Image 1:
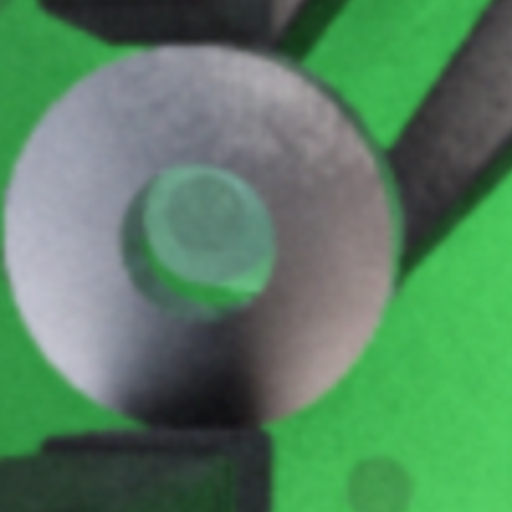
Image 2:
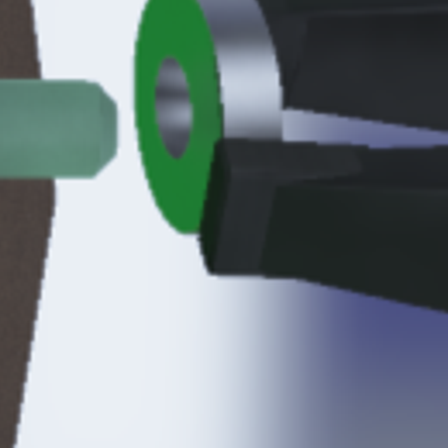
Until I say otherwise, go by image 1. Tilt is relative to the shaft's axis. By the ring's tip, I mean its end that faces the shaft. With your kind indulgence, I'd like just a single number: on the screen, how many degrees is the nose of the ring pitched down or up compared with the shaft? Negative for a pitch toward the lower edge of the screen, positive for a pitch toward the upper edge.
+11°
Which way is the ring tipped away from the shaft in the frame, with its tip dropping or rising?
rising
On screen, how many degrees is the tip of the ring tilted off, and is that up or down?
11°, up
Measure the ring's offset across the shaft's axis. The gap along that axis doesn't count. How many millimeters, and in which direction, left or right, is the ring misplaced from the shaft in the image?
1.6 mm, right
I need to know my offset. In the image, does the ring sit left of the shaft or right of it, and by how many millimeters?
Right of it, 1.6 mm
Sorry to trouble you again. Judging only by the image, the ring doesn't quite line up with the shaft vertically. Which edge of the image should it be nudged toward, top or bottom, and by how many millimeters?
Top, 1.4 mm
